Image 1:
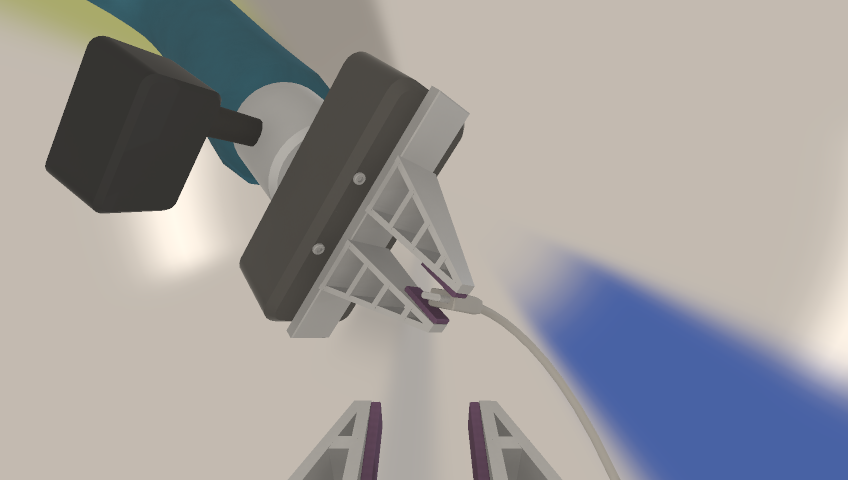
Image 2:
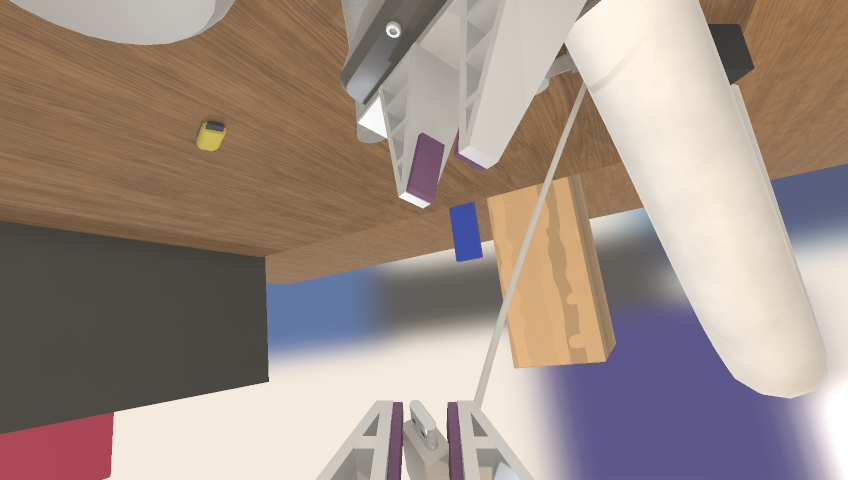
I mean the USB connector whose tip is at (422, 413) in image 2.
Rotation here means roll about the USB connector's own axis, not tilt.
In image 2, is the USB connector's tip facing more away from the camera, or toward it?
toward
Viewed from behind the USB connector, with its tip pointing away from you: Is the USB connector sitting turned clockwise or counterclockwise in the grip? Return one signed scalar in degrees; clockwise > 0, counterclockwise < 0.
+31
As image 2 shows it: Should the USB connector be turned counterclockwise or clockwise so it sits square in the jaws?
clockwise
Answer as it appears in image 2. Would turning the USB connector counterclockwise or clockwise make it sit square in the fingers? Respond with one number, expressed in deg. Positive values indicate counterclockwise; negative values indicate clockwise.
-31
